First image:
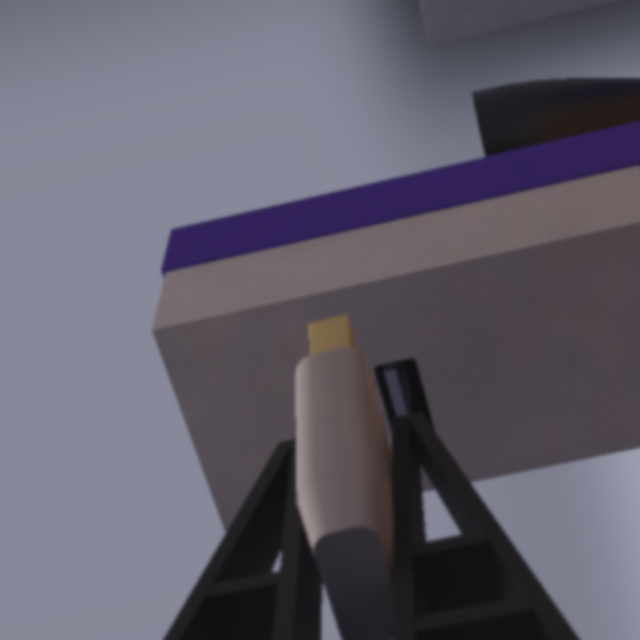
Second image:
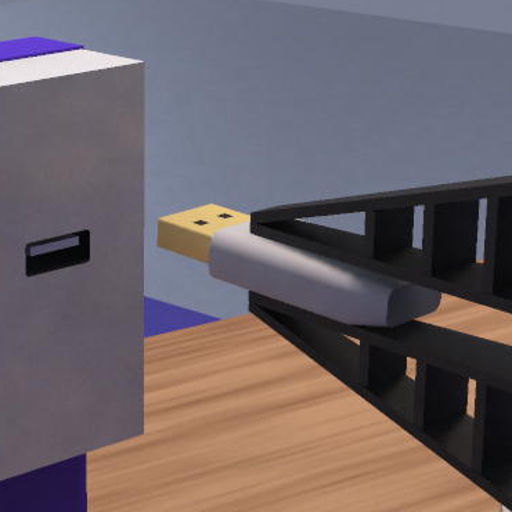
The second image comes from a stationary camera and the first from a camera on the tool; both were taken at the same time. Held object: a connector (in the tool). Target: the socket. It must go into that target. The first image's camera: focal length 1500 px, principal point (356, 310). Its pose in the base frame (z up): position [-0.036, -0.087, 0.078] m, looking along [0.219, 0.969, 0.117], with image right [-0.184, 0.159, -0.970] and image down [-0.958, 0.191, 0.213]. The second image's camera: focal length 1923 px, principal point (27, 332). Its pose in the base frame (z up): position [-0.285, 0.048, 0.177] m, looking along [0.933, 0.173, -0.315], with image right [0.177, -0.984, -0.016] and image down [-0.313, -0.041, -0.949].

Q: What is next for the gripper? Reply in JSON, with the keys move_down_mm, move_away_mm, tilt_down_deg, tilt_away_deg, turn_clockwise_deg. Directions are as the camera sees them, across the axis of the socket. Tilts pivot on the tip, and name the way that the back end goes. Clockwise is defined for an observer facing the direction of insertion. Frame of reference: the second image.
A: {"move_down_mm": 9.5, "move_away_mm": -11.7, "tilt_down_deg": -2, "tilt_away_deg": -5, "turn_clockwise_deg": 0}
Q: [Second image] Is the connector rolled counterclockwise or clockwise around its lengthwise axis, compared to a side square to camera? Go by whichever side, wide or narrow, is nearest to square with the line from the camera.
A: counterclockwise
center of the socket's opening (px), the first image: (406, 405)
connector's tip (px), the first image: (342, 365)
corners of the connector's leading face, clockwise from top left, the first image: (308, 322), (348, 312), (374, 406), (336, 416)
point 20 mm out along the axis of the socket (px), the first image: (411, 502)
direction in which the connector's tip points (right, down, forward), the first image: [-0.04, -0.41, 0.91]
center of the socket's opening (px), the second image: (58, 252)
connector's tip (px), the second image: (184, 224)
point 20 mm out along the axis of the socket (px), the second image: (147, 281)
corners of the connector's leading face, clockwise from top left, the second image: (157, 217), (211, 202), (210, 231), (155, 246)
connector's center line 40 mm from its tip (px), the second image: (398, 295)
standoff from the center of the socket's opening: 12.3 mm
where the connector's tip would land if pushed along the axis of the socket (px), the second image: (129, 209)
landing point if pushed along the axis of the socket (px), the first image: (343, 311)
